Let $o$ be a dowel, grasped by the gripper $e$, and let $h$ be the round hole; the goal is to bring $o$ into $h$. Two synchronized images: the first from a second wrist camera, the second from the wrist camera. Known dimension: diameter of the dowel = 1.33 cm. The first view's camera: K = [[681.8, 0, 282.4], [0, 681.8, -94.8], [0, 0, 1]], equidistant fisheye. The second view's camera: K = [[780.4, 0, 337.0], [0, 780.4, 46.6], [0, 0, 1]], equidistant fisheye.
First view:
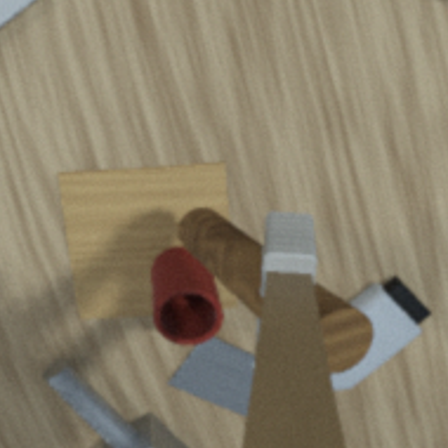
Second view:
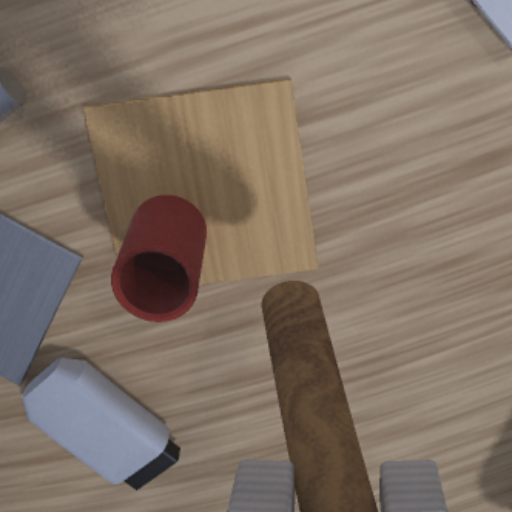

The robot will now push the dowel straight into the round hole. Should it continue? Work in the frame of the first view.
No. Tilt the dowel's tail end 14° to the left and 4° away from the viewer, pivoting on its tip. Shift the dowel 0.77 cm to the left and 3.05 cm away from the viewer. Then guide it straight in.
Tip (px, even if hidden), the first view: (200, 229)
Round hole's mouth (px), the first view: (188, 318)
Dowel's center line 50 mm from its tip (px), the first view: (276, 292)
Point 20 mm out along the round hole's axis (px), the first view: (194, 353)
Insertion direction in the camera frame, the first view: [-0.20, 0.07, 0.98]
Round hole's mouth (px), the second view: (154, 285)
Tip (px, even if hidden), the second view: (290, 300)
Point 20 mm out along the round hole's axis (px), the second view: (142, 329)
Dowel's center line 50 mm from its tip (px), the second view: (331, 479)
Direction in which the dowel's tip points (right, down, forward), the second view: [-0.19, -0.41, 0.89]
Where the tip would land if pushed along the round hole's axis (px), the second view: (289, 291)
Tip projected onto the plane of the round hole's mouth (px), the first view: (199, 223)
